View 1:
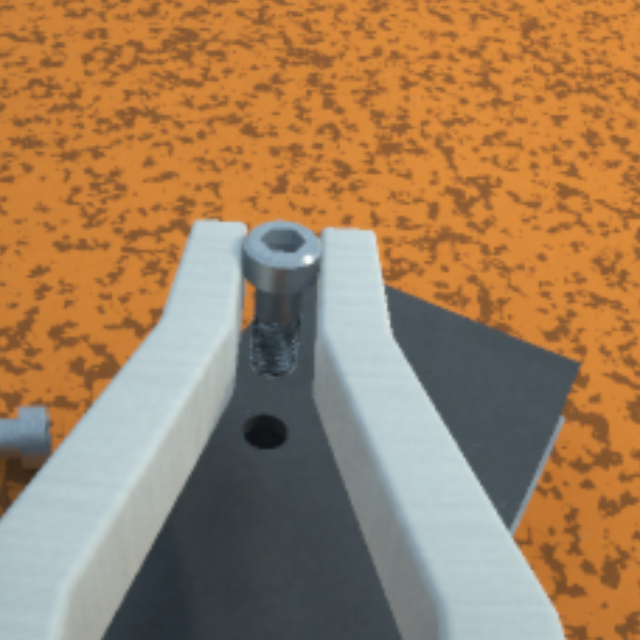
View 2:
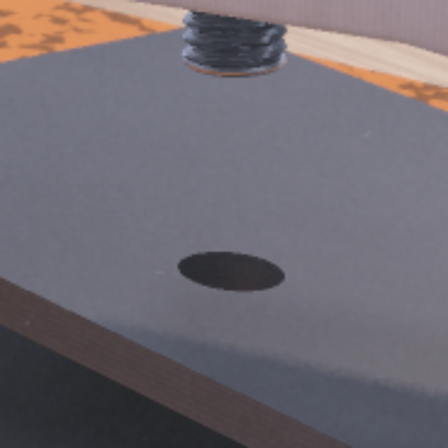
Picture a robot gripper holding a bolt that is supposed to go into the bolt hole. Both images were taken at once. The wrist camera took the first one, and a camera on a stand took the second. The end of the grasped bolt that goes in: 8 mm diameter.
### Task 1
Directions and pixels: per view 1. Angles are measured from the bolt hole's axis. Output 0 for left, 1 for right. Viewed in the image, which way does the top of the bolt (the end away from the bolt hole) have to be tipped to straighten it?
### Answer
1
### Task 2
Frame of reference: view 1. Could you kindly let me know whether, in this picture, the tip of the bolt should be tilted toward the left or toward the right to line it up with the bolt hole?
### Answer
The tip should be tilted toward the left.
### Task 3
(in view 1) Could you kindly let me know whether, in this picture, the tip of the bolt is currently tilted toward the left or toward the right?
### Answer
The tip is tilted toward the right.
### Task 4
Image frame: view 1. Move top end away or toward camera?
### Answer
toward
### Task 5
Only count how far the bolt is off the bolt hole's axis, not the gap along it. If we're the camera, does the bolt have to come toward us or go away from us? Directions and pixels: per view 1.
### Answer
toward us
